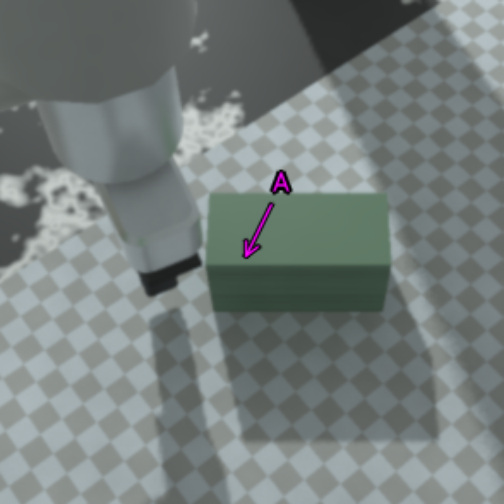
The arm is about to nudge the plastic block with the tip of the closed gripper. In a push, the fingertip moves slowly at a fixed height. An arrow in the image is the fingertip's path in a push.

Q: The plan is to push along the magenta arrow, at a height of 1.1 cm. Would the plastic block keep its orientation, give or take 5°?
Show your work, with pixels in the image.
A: The push goes from (271, 204) to (246, 255).
In the image, it goes mostly down.
The center of mass is at (298, 253). Projected to the push's height, it's at (298, 267).
The push's line passes left of the center of mass.
Pushing down, left of the center of mass, turns it counterclockwise.
Answer: No
